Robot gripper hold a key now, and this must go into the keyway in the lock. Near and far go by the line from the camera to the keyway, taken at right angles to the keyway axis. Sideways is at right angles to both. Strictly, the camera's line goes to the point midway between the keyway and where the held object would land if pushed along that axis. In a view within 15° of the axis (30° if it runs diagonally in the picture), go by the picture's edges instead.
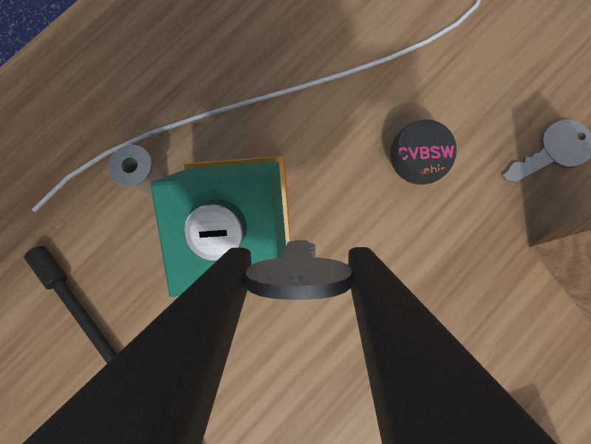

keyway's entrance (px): (213, 233)
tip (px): (302, 242)
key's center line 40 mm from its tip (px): (298, 282)
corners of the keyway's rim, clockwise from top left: (198, 231), (226, 229), (227, 236), (199, 237)
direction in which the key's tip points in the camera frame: [0.03, -0.16, 0.99]
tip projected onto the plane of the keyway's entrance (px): (302, 237)
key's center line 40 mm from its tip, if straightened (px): (299, 299)
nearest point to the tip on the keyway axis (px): (208, 239)
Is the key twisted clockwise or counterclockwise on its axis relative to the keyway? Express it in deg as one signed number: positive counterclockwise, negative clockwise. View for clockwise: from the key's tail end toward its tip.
-4
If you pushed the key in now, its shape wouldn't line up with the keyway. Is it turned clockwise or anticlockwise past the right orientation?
It's turned clockwise past it.
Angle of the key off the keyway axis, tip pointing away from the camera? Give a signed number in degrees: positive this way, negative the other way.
5
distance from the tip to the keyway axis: 29.0 mm
